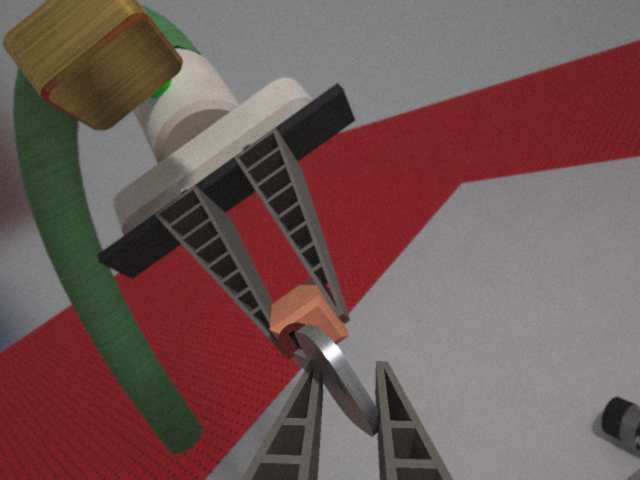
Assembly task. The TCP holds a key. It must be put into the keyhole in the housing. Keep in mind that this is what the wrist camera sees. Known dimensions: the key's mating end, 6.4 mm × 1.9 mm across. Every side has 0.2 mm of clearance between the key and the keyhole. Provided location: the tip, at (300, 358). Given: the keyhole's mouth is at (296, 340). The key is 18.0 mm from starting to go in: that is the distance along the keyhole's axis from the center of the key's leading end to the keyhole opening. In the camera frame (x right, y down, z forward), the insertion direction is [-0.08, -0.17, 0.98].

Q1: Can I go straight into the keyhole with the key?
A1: No. Tilt the key's tail end 11° left and 18° to the far side, pivoting on its tip. Turn it 4° counterclockwise, as seen from its tail end. Move the key 0.06 cm left and 0.14 cm to the far side. Then push it straight in.
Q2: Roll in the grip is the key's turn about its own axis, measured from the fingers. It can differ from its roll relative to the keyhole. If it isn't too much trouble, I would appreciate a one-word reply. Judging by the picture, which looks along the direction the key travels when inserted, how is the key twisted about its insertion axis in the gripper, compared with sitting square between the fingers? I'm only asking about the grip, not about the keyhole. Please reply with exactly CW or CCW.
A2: CCW
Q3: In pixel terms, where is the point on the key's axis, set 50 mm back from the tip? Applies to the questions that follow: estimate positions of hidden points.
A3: (353, 386)
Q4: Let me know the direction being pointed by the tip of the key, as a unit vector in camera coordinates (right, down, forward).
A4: [-0.25, 0.15, 0.96]
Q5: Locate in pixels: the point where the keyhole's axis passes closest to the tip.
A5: (298, 363)
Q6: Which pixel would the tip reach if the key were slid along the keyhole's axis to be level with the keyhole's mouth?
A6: (298, 336)
